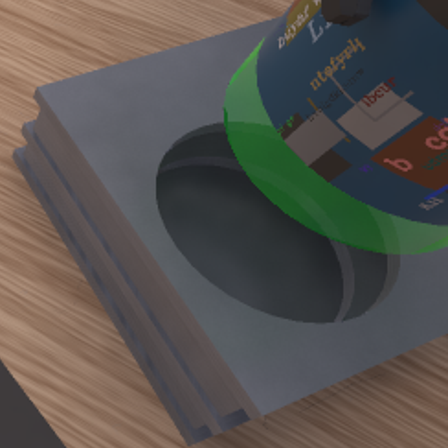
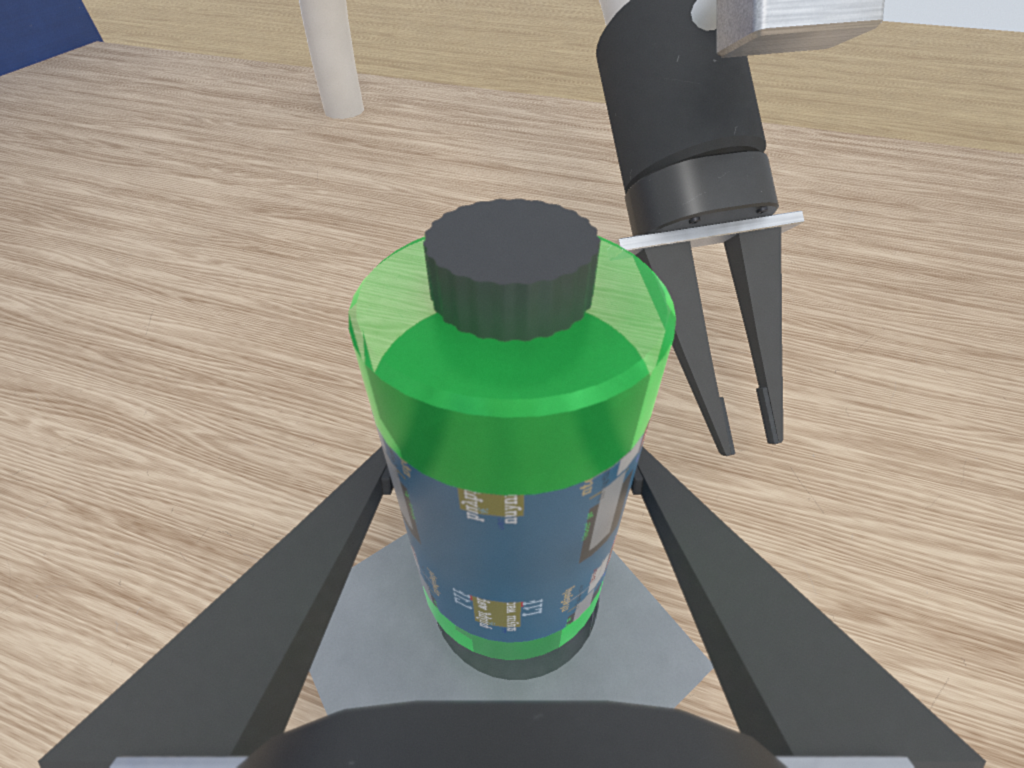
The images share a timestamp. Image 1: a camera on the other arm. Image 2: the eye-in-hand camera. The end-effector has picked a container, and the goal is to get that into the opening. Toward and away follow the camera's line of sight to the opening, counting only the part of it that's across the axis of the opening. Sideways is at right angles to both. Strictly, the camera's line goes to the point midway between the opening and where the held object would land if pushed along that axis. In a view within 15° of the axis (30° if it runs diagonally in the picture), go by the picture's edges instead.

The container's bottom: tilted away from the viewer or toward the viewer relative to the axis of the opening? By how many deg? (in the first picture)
away, 4°
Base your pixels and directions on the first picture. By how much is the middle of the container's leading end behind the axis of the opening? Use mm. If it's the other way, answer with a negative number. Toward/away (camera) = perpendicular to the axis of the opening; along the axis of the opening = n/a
3.7
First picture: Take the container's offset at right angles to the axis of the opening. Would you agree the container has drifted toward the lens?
No
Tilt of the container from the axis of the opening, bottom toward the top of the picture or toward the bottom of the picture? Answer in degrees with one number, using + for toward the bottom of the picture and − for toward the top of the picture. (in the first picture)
-3
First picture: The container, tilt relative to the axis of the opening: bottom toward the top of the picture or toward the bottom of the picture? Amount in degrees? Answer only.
up, 3°
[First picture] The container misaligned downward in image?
No
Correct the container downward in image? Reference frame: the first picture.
Yes
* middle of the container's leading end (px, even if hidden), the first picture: [348, 140]
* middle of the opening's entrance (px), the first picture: [274, 212]
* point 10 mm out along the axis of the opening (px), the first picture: [293, 194]
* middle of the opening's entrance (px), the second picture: [515, 584]
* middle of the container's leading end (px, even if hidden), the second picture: [512, 564]
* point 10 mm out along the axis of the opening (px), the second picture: [515, 576]
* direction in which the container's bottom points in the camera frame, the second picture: [0.00, 0.72, 0.70]
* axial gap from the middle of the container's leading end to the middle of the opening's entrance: 32.0 mm
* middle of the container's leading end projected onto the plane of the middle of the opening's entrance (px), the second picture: [512, 593]
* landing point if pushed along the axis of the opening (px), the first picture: [278, 204]
